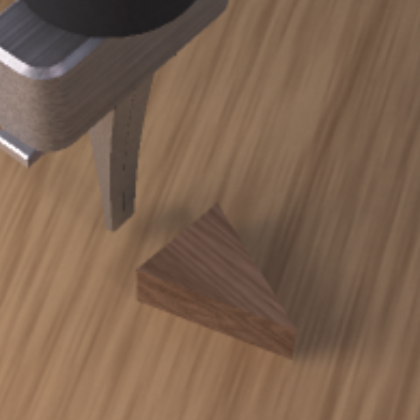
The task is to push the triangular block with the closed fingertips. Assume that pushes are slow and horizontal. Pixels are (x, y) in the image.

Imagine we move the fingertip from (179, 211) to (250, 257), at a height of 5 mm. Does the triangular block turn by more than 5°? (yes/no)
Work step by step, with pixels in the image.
In the image, it goes mostly right.
The center of mass is at (215, 282). Projected to the push's height, it's at (214, 290).
The push's line passes above the center of mass.
Pushing right, above the center of mass, turns it clockwise.
Answer: yes
